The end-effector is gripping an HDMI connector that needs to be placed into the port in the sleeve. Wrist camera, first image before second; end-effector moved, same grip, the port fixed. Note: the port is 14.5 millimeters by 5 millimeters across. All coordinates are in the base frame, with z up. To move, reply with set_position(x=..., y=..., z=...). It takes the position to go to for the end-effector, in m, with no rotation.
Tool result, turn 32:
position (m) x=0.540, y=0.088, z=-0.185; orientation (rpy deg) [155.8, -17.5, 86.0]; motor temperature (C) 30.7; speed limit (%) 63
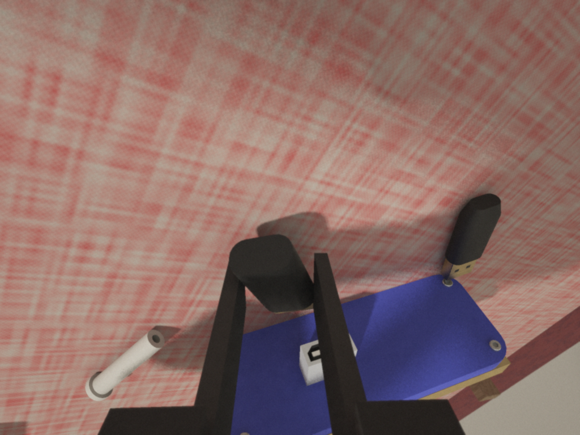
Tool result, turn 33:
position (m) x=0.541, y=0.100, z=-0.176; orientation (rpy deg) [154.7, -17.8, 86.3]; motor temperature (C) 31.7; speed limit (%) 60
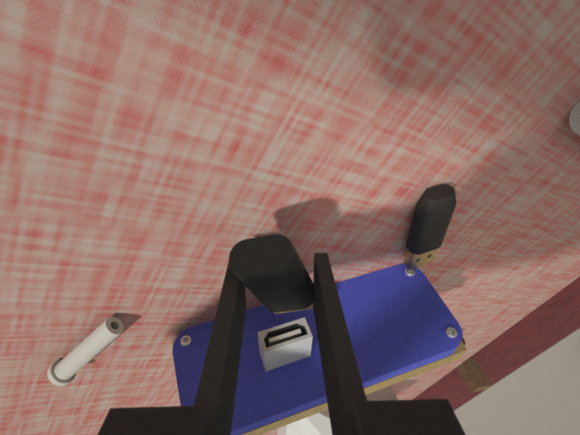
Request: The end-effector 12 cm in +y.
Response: set_position(x=0.541, y=0.220, z=-0.176)
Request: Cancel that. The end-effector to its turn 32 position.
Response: set_position(x=0.540, y=0.088, z=-0.185)
